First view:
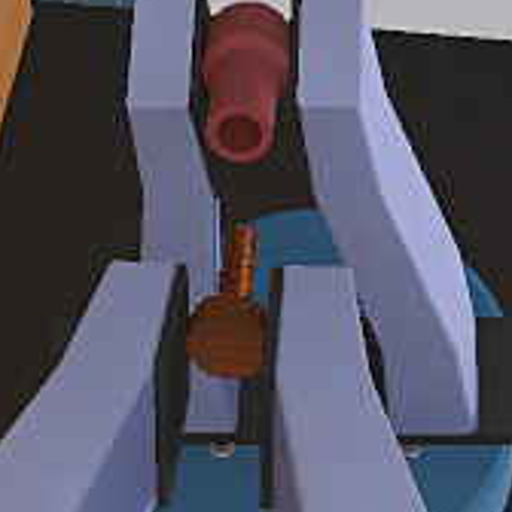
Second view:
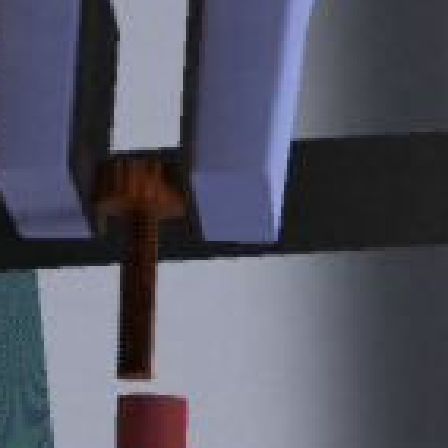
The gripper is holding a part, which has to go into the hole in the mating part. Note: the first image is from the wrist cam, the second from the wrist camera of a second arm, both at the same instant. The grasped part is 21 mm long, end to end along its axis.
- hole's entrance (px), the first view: (239,133)
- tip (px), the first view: (240,237)
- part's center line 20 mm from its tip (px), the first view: (229,340)
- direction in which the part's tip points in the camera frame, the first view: [0.02, -0.61, 0.80]
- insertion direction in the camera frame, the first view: [0.02, -0.61, 0.80]
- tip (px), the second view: (134,378)
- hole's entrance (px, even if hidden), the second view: (152,398)
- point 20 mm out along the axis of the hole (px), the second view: (159,217)
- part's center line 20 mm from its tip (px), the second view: (141,183)
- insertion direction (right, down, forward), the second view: [-0.04, 1.00, -0.05]
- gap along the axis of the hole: 0 mm
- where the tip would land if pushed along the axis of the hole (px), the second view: (134,379)
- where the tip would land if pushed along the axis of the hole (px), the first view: (240,237)
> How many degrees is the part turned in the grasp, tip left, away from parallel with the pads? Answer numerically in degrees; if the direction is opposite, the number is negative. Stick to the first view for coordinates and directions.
0
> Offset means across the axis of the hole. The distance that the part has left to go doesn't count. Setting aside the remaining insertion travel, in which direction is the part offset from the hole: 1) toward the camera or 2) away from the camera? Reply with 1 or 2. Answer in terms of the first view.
2
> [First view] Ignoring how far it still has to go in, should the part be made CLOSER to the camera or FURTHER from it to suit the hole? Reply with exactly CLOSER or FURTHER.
CLOSER
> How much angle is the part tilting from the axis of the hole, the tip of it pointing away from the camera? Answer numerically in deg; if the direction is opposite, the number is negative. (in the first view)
0
